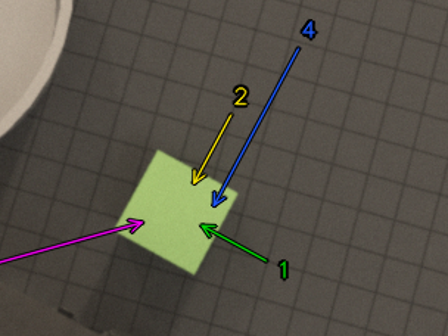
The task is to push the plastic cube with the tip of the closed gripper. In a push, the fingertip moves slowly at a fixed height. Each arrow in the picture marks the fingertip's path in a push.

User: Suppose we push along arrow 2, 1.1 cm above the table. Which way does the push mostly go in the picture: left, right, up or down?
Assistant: down

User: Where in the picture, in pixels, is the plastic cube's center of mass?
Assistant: [177, 212]

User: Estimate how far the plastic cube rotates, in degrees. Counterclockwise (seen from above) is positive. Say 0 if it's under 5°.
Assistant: 0
